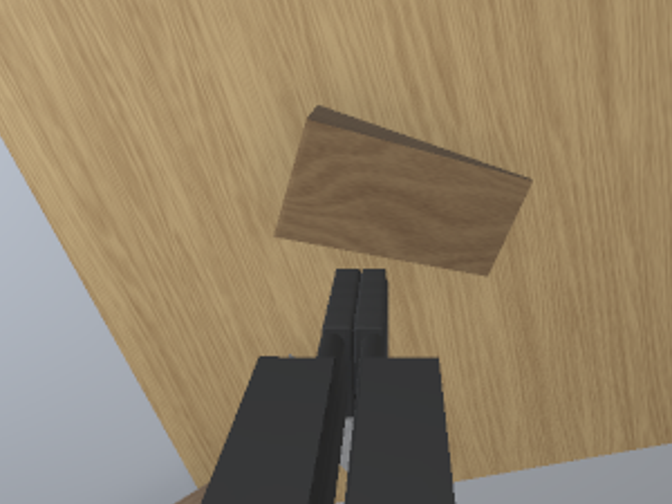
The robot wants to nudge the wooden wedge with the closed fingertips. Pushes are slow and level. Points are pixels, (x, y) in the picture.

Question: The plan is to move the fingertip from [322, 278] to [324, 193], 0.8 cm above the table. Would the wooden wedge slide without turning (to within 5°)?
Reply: No
